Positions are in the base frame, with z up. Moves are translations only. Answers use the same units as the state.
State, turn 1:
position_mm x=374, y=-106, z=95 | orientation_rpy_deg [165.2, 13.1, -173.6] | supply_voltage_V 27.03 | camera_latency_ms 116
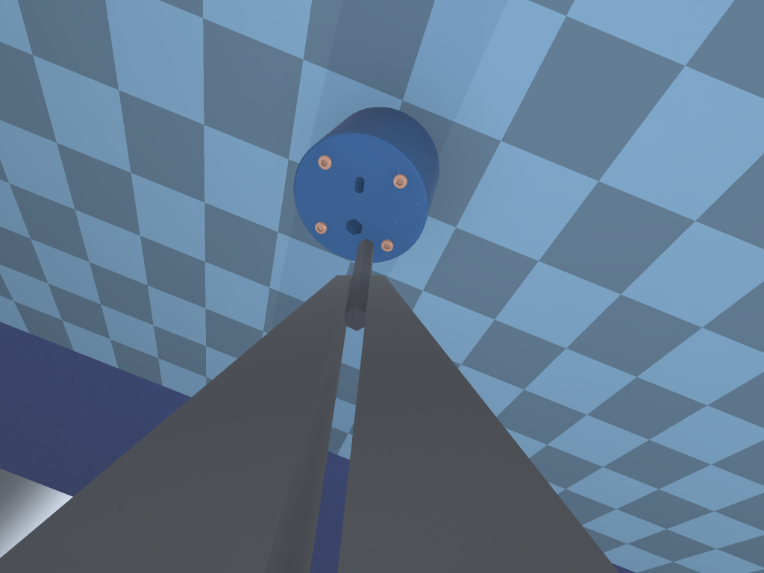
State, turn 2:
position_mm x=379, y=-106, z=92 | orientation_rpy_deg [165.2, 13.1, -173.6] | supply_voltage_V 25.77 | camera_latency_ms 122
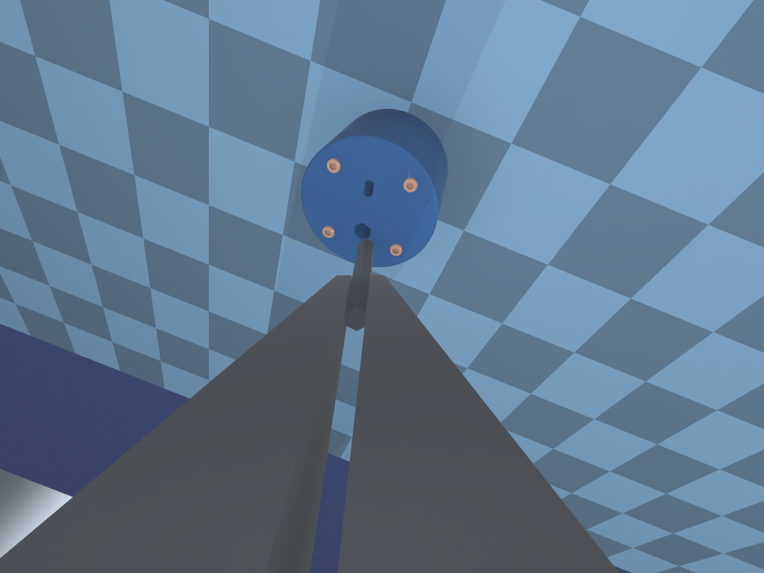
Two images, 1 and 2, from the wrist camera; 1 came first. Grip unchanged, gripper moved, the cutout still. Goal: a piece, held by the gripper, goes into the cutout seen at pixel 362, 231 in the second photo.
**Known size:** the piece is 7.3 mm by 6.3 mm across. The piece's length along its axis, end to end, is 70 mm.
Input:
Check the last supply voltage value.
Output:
25.77 V

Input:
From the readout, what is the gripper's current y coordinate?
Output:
-106

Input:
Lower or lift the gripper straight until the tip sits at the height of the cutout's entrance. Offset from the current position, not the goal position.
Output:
x=0, y=0, z=-2
